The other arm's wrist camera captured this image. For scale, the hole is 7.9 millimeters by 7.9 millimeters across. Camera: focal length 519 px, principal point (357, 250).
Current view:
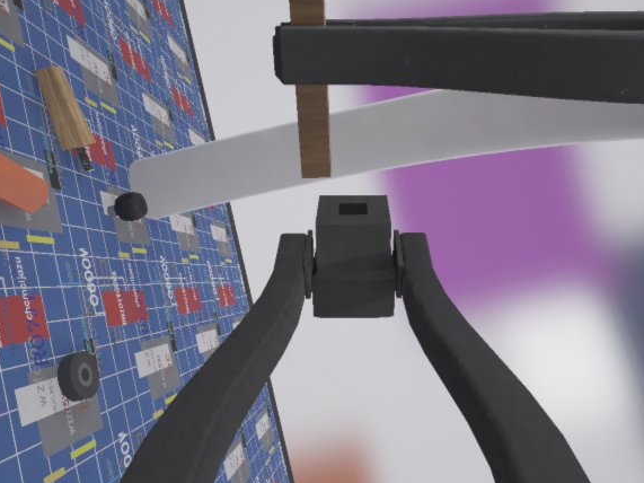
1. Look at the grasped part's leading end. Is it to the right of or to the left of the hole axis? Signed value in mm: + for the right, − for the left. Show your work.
Tip at (317, 172), hole at (353, 208)
Gap along the axis ≈ 11.6 mm
Pushed straight in, it lands at (318, 212)
Its miss has a component of 34.5 px to the left
Scale that way ≈ 3.63 px/mm
Offset = 34.5 / 3.63 = 9.5 mm
Answer: -9.5
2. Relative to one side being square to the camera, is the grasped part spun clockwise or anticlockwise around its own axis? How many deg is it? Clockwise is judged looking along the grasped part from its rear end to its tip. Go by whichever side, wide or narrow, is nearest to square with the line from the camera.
5° clockwise
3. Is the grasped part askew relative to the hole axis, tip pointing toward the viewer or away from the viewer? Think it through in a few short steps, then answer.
If it were straight, the grasped part would be seen about 70° from end-on
It's seen about 68° from end-on
Its rear end leans 70 - 68 = 2° toward the viewer, so its tip points away from the viewer
Answer: away
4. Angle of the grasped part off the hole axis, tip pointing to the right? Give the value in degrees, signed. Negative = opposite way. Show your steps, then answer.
Tip at (317, 172)
30 mm back along its center line: (310, 51)
If it were straight, that would be at (312, 50)
The difference has a component of 1.8 px to the left
At about 4.29 px/mm, that's 1.8 / 4.29 = 0.4 mm
Its rear end leans asin(0.4 / 30) = 1° that way, so its tip points to the right
Answer: 1
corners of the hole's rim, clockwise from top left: (339, 203), (367, 203), (367, 214), (338, 214)
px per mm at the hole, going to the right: 3.6
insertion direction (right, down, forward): [0.00, 0.88, 0.48]
